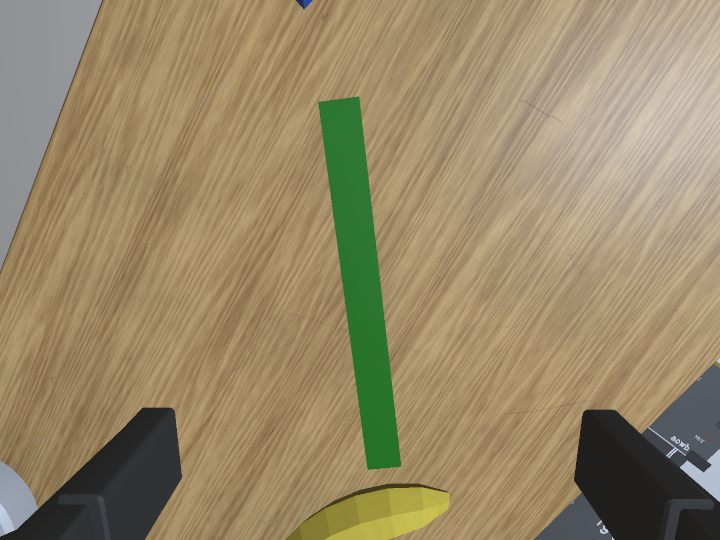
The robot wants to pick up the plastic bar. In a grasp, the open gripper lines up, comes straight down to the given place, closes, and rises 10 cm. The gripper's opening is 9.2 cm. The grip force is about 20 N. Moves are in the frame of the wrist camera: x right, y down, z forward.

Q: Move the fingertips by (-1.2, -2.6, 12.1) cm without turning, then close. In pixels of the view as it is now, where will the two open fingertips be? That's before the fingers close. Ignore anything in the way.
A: (256, 297) and (433, 297)

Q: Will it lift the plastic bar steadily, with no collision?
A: Yes

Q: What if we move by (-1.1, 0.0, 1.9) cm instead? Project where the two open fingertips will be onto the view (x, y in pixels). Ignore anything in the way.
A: (169, 415) and (502, 416)

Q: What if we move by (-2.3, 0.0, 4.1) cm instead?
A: (162, 392) and (441, 393)

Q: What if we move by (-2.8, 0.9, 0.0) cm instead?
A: (60, 484) and (456, 487)

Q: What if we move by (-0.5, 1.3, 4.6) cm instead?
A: (222, 424) and (491, 426)

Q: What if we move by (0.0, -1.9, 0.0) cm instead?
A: (179, 361) and (577, 363)

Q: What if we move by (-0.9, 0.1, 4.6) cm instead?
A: (212, 390) and (481, 392)

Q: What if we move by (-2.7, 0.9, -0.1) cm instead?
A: (61, 483) and (461, 485)
